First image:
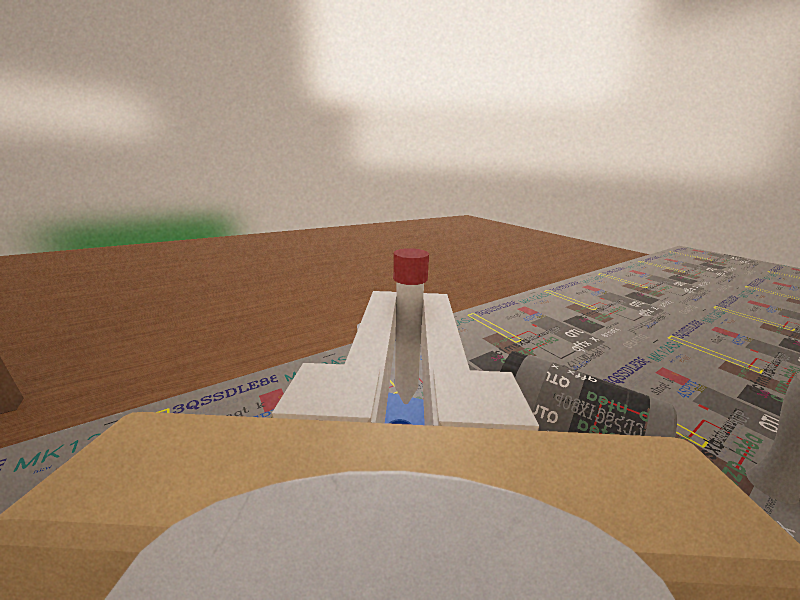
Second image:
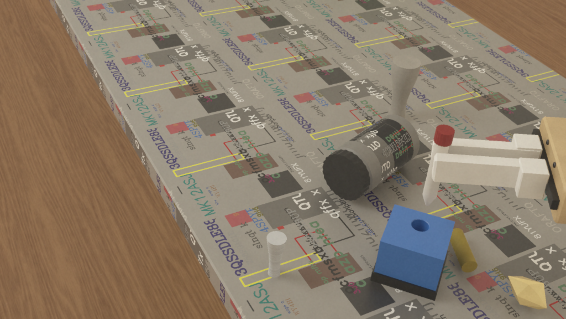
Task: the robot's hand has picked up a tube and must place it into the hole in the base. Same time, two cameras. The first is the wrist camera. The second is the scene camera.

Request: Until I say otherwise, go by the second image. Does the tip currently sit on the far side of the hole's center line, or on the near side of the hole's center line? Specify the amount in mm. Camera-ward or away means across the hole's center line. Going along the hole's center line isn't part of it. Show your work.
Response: The second image: tip at [427, 204], hole at [420, 225]
The first image: tip at [405, 402], hole at [399, 430]
Let g be the gap along the axis, d the offset away from the second image's camera, and s the offset to the right in the second image
s ≈ 1.6 mm
In the second image it looks 20.5 mm out along the axis: 0.75 g + 0.66 d = 20.5
In the first image it looks 3.0 mm across the axis (right is positive): 0.98 d - 0.2 s = 3.0
Solving: g = 24.4 mm, d = 3.4 mm
Answer: 3.4 mm to the far side
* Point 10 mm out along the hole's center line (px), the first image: [400, 418]
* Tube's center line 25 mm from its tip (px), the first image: [407, 366]
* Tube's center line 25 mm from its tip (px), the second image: [432, 184]
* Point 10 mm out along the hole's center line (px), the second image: [422, 217]
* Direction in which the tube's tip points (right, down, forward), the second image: [-0.06, 0.79, 0.61]
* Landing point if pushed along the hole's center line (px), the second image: [422, 223]
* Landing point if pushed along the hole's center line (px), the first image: [404, 433]

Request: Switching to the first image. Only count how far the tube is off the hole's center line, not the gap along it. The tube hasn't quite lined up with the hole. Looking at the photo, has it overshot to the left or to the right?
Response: It has overshot to the right.
